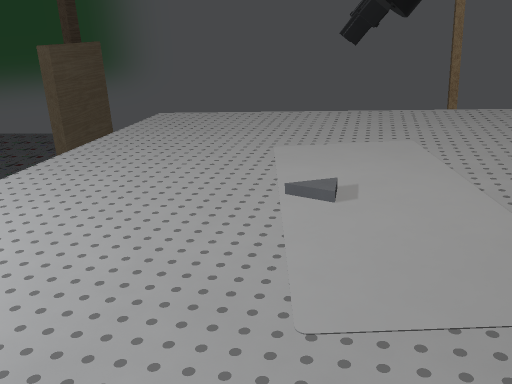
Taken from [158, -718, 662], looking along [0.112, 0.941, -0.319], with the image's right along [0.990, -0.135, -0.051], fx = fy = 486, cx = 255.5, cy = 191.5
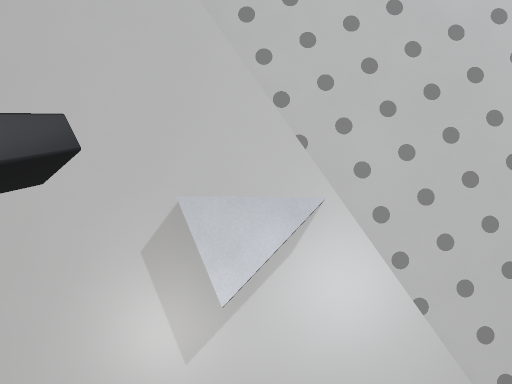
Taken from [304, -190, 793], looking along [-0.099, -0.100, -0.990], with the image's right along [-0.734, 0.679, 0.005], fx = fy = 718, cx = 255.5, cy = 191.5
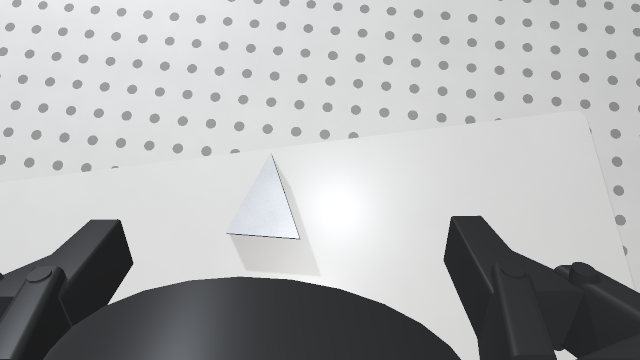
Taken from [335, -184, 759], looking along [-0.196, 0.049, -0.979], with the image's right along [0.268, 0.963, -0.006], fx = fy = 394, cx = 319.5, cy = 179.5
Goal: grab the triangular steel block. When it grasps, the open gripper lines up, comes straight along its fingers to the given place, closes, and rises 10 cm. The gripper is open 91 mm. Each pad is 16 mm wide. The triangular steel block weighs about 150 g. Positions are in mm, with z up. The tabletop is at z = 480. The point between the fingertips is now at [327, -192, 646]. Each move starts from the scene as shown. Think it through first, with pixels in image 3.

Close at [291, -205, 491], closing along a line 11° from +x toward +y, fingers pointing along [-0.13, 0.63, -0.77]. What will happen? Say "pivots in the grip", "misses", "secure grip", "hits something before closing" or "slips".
Open fingertips: [248, 148] and [305, 266]
Their height above the table: 11 mm
Way in: clear.
The fingers overlap it by 9 mm from their tips.
They meet a corner or a slope.
That's too steep for friction to hold.
Answer: slips

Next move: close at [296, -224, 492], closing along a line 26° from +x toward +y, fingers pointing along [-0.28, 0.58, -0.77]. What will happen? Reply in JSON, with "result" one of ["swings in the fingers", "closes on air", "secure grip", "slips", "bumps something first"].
Open fingertips: [209, 172] and [293, 272]
Their height above the table: 12 mm
Way in: clear.
The fingers overlap it by 8 mm from their tips.
They meet a corner or a slope.
That's too steep for friction to hold.
Answer: {"result": "slips"}
